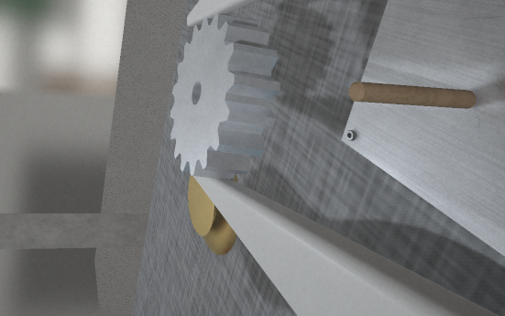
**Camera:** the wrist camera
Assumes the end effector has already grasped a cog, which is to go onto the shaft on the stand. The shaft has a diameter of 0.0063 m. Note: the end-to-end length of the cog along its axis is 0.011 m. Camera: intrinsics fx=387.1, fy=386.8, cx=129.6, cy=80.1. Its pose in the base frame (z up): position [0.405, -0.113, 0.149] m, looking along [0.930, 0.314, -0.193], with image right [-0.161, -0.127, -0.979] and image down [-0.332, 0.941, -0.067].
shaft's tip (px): (354, 91)
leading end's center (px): (233, 98)
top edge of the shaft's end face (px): (354, 84)
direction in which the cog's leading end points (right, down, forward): [0.97, 0.16, 0.18]
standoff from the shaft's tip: 42 mm
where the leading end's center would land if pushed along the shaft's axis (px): (360, 106)
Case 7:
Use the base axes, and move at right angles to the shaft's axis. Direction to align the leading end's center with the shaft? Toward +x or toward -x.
+x
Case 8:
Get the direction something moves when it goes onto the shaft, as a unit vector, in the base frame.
[0.00, 0.00, -1.00]
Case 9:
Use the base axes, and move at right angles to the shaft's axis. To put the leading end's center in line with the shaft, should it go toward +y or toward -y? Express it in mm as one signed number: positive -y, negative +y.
+3
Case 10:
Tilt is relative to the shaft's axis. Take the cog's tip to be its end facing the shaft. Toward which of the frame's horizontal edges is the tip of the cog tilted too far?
Toward the bottom edge
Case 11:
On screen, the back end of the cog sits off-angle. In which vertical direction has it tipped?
Up
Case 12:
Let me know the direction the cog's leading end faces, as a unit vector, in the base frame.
[-0.04, 0.08, -1.00]
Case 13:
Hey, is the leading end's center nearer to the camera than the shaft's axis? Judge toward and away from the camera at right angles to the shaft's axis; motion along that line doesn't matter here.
yes
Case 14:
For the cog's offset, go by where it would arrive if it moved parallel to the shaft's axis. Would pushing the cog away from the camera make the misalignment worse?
No
